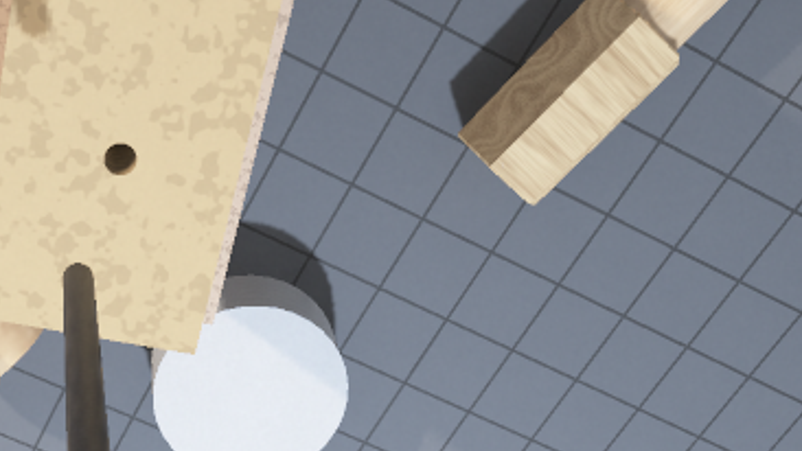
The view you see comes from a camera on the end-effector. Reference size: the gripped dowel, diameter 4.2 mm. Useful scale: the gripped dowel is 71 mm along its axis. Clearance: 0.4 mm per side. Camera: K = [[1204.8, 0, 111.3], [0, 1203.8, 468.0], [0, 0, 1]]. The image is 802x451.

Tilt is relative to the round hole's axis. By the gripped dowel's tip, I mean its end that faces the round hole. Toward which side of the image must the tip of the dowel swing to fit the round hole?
Right

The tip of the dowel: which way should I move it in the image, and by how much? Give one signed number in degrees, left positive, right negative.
-3°

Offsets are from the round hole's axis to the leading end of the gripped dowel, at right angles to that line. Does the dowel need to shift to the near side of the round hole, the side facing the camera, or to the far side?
near

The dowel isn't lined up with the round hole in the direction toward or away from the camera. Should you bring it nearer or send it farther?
Nearer

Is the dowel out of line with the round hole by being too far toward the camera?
No

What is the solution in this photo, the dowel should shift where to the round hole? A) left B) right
B

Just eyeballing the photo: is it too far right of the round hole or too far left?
It's too far left.

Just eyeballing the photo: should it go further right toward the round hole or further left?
It should go further right.

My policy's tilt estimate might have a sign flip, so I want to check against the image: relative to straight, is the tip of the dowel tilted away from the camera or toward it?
The tip is tilted away from the camera.

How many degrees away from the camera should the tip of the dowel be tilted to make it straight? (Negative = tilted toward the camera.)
-4°

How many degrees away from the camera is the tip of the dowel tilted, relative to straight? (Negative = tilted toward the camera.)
4°
